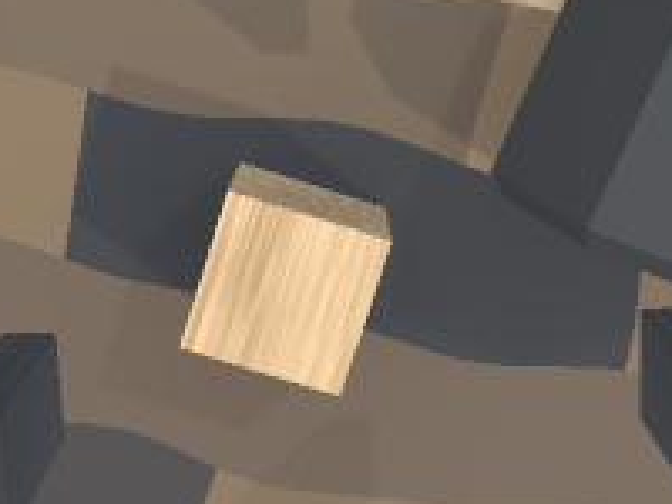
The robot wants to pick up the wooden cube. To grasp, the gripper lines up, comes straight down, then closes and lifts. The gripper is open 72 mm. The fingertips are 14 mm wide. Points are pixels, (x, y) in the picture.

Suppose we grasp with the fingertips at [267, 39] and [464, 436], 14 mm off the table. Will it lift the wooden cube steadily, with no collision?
No
